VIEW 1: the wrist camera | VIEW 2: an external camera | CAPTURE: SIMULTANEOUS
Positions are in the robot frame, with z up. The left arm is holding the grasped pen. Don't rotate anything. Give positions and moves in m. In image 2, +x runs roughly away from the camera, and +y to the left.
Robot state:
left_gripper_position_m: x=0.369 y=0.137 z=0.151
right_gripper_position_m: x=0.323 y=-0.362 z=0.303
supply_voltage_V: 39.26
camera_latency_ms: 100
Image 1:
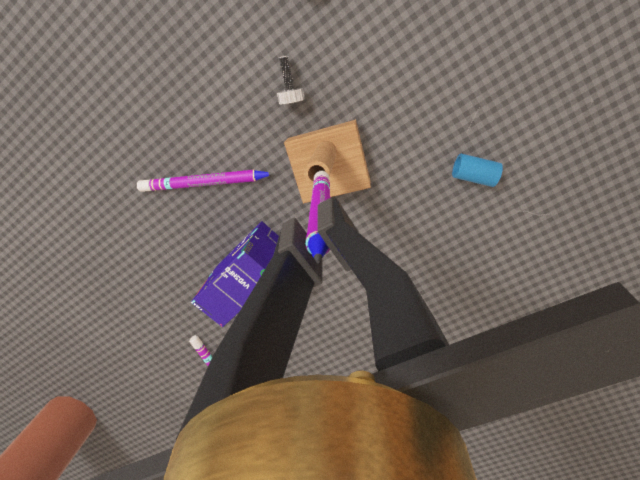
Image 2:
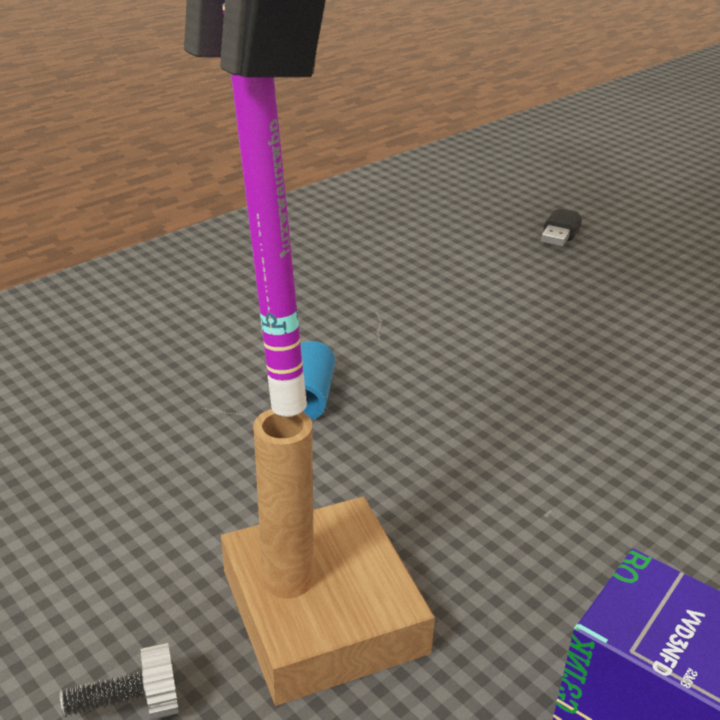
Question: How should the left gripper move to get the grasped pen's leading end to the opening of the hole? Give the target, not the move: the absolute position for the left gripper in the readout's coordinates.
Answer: x=0.366 y=0.139 z=0.148
